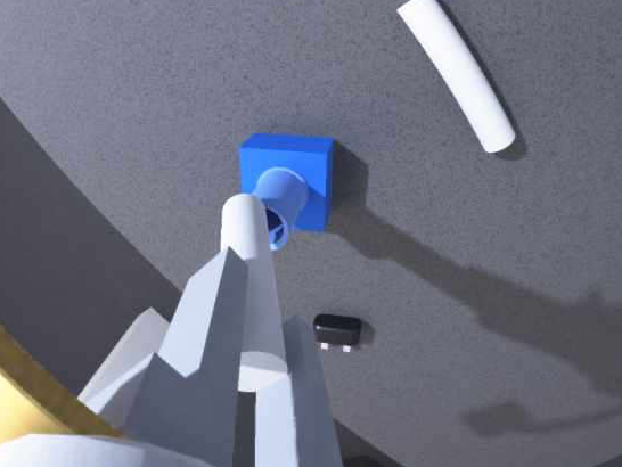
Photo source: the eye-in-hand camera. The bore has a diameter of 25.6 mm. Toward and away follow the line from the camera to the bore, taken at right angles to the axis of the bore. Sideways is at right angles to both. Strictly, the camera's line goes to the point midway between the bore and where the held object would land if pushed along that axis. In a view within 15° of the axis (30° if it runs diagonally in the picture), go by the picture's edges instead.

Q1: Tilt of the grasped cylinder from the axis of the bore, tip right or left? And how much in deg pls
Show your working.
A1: Tip at (244, 212)
50 mm back along its center line: (246, 269)
If it were straight, that would be at (207, 267)
The difference has a component of 34.8 px right
At about 2.24 px/mm, that's 34.8 / 2.24 = 15.5 mm
Its rear end leans asin(15.5 / 50) = 18° that way, so its tip points left
=> left, 18°

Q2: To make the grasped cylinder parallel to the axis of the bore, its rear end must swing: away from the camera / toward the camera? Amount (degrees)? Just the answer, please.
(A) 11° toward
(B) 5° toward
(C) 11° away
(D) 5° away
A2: C

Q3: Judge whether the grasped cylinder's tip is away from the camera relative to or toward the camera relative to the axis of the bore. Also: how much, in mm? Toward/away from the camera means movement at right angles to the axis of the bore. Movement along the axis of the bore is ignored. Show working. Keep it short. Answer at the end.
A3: Tip at (244, 212), bore at (261, 228)
Gap along the axis ≈ 4.4 mm
Pushed straight in, it lands at (246, 208)
Its miss has a component of 8.6 px toward the camera
Scale that way ≈ 1.41 px/mm
Offset = 8.6 / 1.41 = 6.1 mm
=> toward, 6.1 mm
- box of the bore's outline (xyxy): [240, 208, 282, 246]
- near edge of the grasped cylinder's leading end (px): (253, 195)
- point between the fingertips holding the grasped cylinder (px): (253, 305)
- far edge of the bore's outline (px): (252, 242)
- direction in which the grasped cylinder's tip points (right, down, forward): [-0.08, -0.49, 0.87]
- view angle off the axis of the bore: 38°
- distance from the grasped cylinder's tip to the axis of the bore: 14.2 mm
